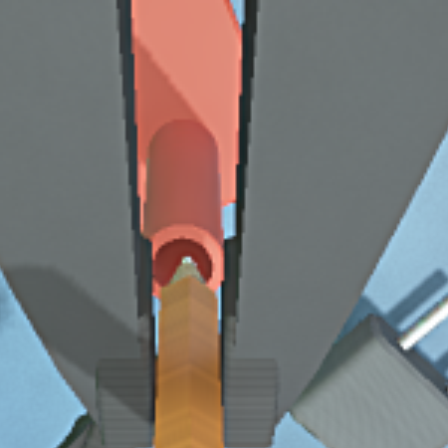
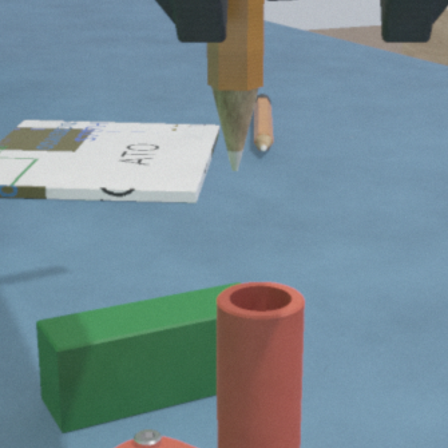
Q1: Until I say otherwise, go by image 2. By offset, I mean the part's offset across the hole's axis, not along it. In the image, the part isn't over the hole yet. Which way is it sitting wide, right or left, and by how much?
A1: Left, 4.7 mm
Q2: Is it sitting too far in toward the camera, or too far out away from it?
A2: Too far out away from it
